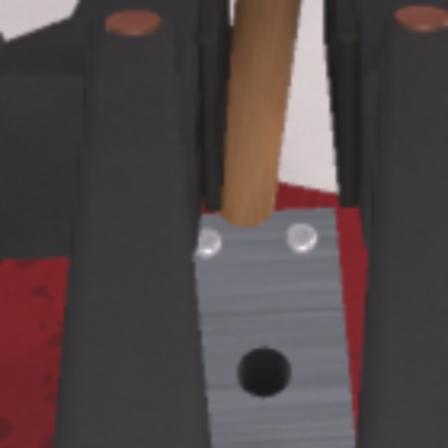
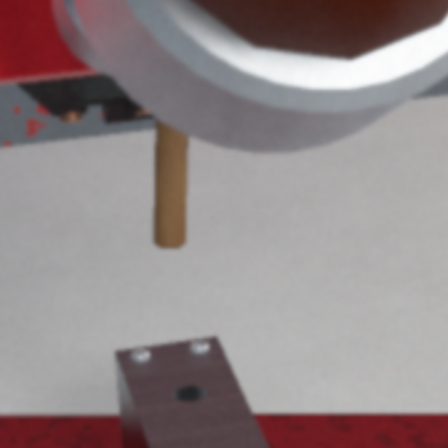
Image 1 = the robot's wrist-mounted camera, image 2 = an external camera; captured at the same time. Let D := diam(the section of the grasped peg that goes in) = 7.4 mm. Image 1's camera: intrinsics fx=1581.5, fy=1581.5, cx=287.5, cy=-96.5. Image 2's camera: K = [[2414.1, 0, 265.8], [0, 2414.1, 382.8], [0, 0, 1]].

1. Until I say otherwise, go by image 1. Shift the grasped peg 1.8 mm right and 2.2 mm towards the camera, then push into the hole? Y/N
No. Tilt the grasped peg's upper end 6 degrees left and 2 degrees towards the camera, pivoting on its leading end. Then make that move, and guide it straight in.
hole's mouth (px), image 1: [264, 372]
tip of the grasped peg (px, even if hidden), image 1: [244, 205]
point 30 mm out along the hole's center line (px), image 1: [260, 253]
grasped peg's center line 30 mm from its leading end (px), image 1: [263, 42]
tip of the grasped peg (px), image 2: [169, 244]
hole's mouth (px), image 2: [189, 393]
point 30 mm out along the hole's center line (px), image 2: [181, 276]
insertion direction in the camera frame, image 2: [0.05, 0.88, 0.47]
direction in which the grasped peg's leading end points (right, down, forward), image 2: [-0.04, 0.91, 0.42]
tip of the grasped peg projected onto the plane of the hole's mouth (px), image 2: [180, 390]
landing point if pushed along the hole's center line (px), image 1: [250, 358]

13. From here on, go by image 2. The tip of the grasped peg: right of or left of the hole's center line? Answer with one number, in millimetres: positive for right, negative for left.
-2.1

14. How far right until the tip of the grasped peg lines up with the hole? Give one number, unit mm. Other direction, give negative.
2.1

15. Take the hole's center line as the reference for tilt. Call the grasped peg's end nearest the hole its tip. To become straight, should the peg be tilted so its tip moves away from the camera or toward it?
It should be tilted so its tip moves away from the camera.

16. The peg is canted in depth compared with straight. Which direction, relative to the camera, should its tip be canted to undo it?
Away from the camera
